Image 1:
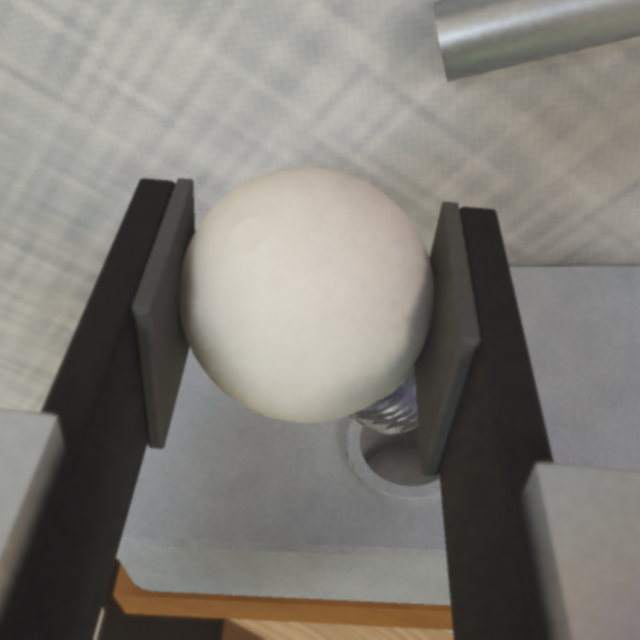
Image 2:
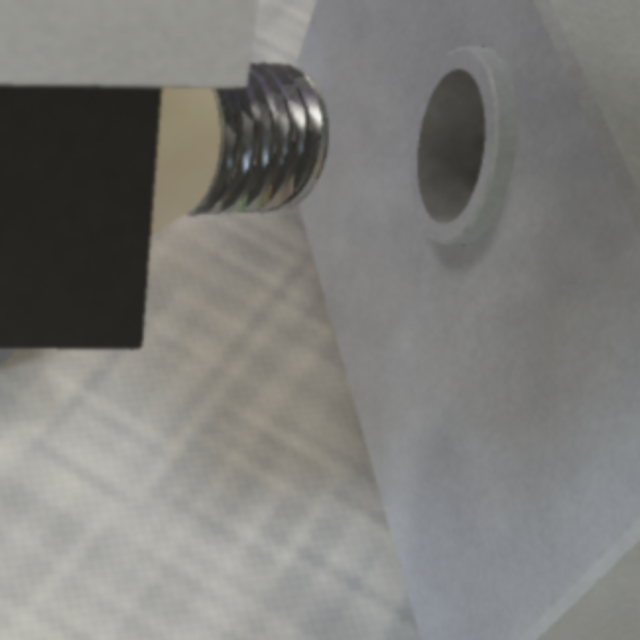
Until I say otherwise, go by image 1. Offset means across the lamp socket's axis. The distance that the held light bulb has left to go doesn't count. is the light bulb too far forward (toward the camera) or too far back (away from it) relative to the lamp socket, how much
too far forward, 4.2 mm
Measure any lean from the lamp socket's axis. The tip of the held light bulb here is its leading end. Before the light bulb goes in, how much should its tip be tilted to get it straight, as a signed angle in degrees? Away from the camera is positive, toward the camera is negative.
-18°
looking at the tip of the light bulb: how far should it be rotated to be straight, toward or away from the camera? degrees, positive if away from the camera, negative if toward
-18°
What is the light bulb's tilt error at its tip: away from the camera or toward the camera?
The tip is off by 18° away from the camera.
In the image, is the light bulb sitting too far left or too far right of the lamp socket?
Left
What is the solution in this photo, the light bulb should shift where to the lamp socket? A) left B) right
B
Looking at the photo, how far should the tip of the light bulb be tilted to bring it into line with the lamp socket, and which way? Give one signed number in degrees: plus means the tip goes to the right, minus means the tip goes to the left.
-17°
